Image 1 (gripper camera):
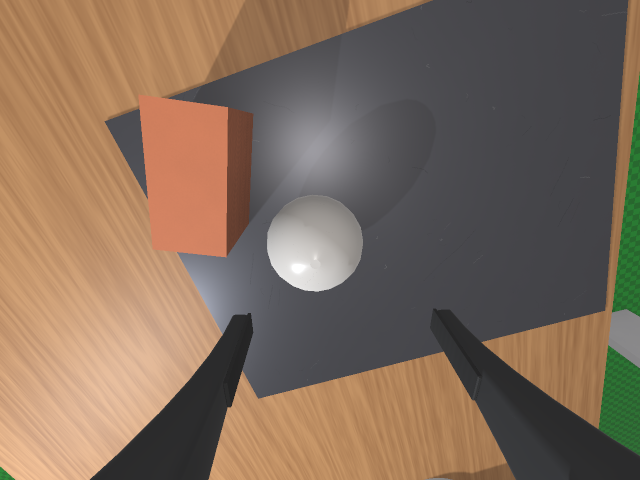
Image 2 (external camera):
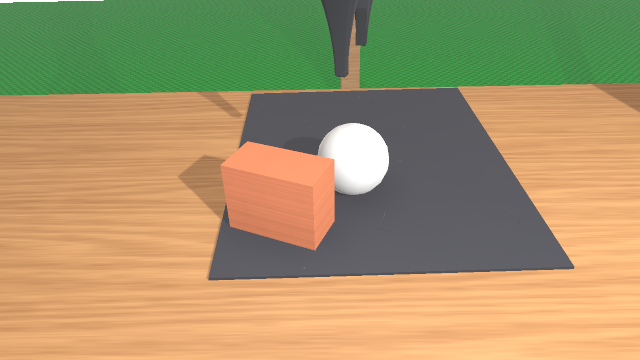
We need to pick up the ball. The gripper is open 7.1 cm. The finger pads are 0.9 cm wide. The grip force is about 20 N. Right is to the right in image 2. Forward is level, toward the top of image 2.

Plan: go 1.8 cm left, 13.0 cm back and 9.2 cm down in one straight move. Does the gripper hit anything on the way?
No.
